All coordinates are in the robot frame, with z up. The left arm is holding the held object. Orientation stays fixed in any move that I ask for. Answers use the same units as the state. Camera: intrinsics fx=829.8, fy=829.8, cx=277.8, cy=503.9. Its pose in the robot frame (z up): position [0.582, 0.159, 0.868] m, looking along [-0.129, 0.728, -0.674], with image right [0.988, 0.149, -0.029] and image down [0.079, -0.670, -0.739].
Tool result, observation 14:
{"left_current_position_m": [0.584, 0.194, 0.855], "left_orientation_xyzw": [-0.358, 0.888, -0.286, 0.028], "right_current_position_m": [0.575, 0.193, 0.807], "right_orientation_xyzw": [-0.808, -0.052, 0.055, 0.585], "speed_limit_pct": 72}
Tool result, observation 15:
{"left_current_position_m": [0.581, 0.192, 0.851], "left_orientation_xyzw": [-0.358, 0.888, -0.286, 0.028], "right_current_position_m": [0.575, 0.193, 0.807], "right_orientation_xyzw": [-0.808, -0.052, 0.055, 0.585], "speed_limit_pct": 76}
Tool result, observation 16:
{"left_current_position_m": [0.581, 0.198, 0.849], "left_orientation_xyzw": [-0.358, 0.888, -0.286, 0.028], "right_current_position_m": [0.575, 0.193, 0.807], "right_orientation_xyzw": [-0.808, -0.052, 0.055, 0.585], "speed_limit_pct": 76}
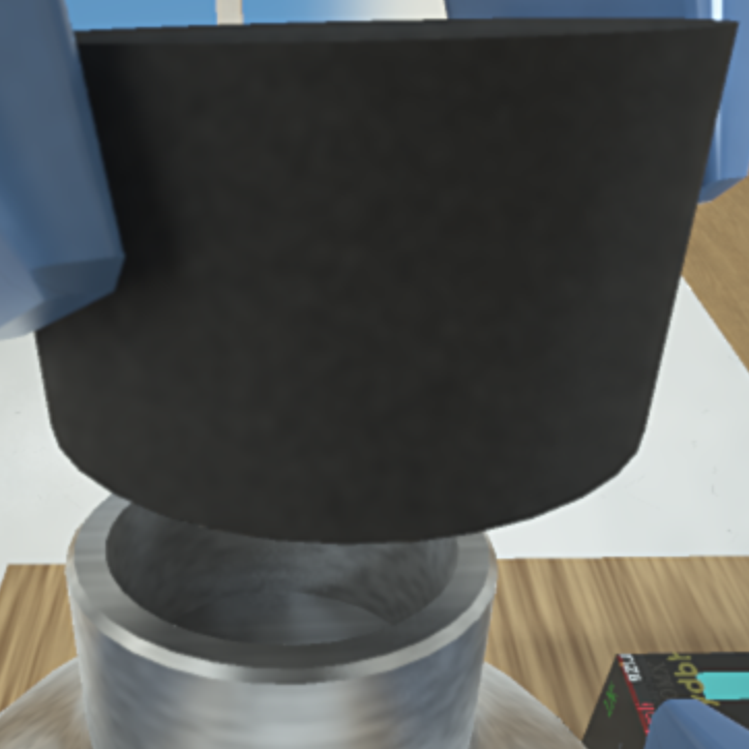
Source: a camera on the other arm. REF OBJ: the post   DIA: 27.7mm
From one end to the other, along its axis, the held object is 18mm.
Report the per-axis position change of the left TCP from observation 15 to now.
[0.000, 0.006, -0.002]

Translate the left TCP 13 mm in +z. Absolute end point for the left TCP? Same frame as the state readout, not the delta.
[0.581, 0.198, 0.862]

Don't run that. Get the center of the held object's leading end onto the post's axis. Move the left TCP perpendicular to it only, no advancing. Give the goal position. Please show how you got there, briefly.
Now at [0.581, 0.198, 0.849]
Move by [-0.003, 0.000, 0.000]
x: 0.581 - 0.003 = 0.578
y: 0.198 + 0.000 = 0.198
z: 0.849 + 0.000 = 0.849
So: [0.578, 0.198, 0.849]
